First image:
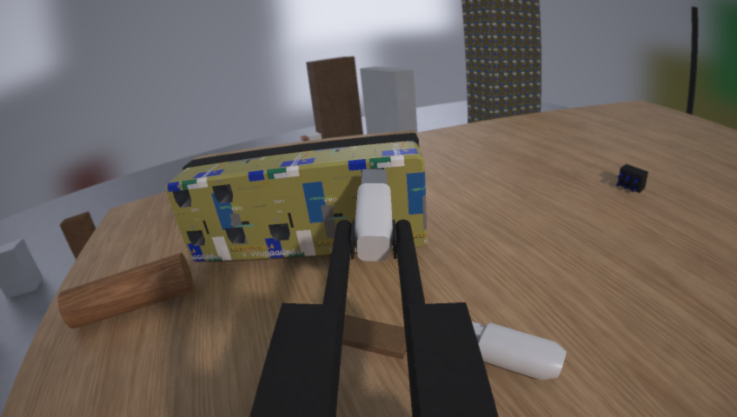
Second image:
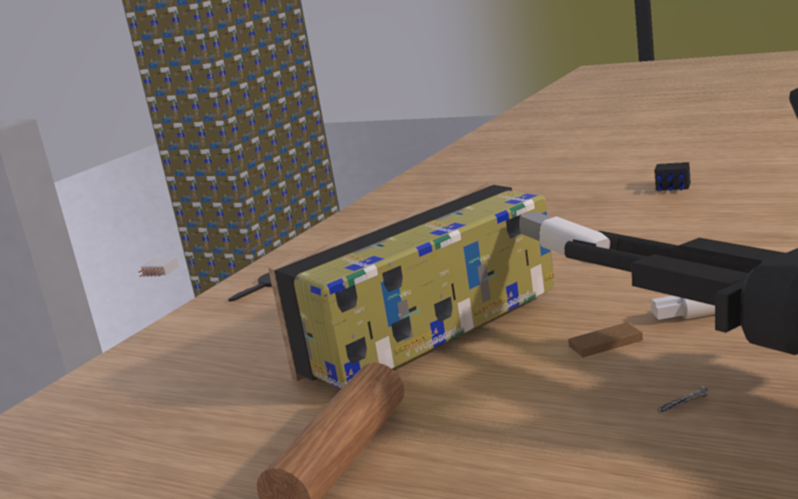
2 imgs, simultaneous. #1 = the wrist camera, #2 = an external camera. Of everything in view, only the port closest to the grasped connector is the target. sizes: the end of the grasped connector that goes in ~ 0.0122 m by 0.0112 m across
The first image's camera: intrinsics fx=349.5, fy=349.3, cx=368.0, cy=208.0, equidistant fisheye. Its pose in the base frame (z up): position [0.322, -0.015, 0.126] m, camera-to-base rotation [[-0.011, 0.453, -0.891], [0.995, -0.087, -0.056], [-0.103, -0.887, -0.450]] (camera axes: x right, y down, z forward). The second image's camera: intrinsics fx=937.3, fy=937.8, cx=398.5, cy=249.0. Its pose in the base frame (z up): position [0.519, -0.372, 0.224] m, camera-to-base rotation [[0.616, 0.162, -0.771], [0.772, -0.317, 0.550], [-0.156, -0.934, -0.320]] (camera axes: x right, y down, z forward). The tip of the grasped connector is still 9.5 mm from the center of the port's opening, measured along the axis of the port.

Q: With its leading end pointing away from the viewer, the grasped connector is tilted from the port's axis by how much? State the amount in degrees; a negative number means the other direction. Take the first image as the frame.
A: -8
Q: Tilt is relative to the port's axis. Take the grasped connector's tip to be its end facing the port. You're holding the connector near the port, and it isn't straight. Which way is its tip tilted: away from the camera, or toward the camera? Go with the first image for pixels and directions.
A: toward
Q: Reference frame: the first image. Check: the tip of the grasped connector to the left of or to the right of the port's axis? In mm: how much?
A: 0 mm
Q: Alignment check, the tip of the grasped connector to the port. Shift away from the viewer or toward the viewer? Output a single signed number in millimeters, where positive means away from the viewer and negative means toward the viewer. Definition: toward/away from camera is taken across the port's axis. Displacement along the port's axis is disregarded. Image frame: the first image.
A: +4
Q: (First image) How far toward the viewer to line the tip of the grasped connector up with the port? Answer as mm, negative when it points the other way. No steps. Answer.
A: -4
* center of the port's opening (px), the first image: [373, 178]
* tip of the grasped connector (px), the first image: [374, 178]
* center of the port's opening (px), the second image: [514, 226]
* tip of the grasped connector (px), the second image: [526, 222]
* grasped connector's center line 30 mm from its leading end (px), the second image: [566, 238]
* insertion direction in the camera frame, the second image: [-0.62, -0.16, 0.77]
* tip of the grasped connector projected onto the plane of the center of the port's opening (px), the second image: [514, 220]
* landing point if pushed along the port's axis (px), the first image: [374, 172]
